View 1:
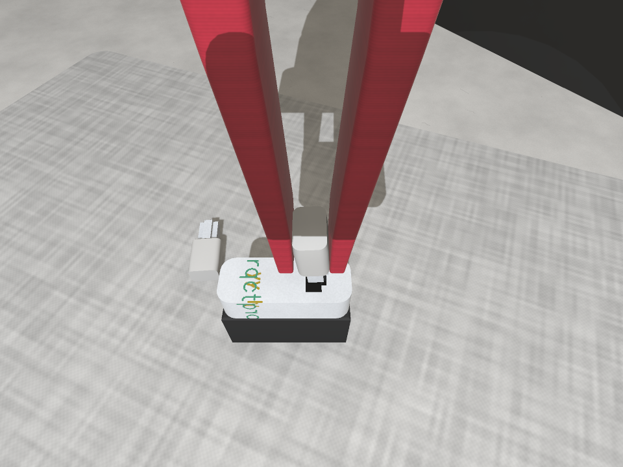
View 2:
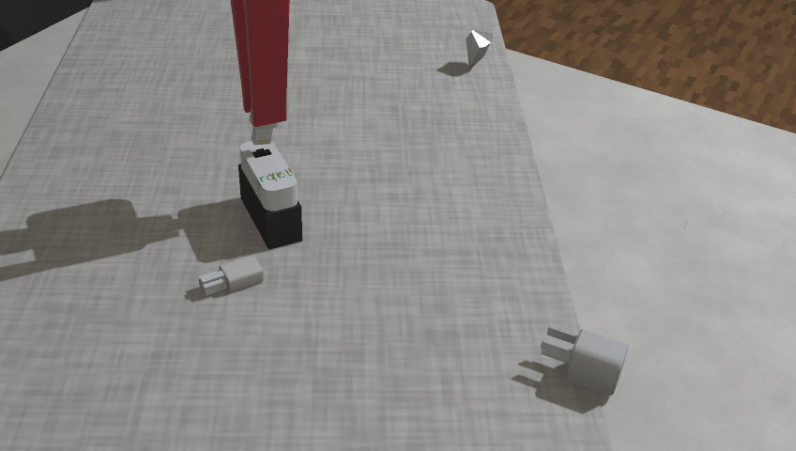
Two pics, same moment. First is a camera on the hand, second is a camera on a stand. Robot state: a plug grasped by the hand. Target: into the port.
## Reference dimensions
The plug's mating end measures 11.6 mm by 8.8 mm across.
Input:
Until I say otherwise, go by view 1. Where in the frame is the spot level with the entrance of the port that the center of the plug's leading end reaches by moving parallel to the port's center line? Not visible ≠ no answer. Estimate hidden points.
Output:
[315, 279]
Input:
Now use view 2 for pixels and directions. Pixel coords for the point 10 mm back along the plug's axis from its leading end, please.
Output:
[262, 129]
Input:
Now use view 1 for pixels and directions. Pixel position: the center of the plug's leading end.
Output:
[315, 269]
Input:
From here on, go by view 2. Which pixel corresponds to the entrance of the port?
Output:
[262, 153]
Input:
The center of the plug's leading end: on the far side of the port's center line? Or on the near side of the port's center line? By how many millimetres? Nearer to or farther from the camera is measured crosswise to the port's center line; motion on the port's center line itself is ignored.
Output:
far side, 1 mm
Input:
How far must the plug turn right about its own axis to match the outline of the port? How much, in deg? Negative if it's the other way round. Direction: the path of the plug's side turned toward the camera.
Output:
0
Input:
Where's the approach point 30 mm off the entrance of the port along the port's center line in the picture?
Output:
[259, 115]
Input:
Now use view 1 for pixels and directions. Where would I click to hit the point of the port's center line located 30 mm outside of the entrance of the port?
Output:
[314, 241]
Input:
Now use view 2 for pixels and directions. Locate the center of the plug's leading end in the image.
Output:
[260, 141]
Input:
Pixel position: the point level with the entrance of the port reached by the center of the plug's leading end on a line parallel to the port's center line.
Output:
[261, 152]
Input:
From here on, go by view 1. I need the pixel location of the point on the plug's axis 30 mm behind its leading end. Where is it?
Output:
[311, 238]
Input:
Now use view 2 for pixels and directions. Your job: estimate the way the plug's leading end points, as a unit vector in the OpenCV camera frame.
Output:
[-0.21, 0.77, 0.61]
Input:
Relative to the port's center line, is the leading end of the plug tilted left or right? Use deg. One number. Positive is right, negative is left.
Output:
-10
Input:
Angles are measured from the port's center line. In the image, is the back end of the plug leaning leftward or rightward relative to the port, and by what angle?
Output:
Rightward, 10°
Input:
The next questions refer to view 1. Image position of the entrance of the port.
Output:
[313, 280]
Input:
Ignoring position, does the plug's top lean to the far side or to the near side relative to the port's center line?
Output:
near side
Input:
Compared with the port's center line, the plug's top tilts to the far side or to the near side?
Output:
near side
